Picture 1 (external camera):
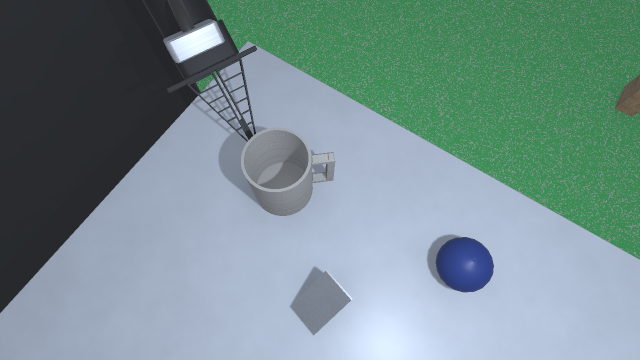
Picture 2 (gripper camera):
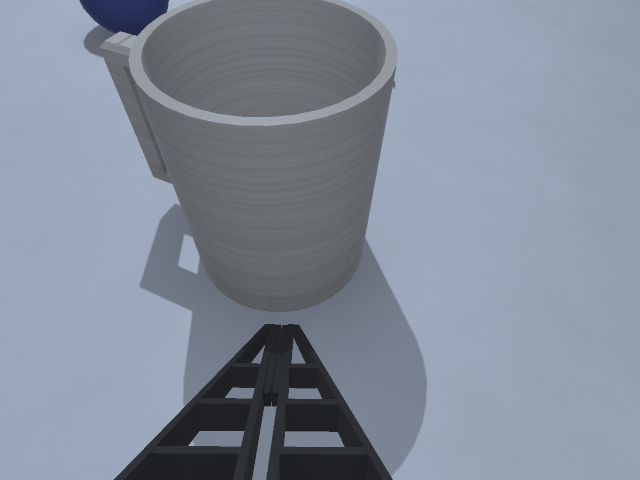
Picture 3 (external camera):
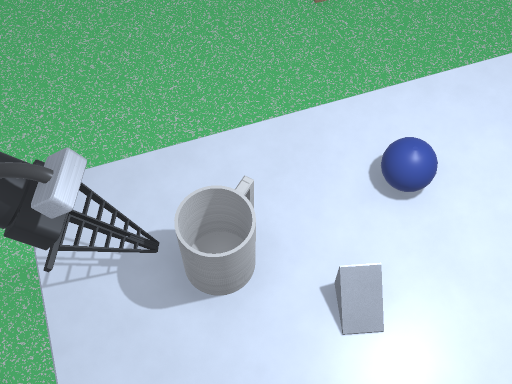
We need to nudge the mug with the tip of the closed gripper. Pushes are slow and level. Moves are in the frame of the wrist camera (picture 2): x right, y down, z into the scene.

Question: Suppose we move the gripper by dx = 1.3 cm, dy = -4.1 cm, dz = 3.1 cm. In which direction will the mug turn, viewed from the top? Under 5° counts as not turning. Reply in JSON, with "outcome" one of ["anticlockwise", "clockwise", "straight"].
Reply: {"outcome": "anticlockwise"}

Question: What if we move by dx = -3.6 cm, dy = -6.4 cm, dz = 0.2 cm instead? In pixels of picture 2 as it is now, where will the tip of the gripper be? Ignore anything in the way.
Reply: (174, 140)

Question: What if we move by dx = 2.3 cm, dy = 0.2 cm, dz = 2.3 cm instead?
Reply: (345, 321)
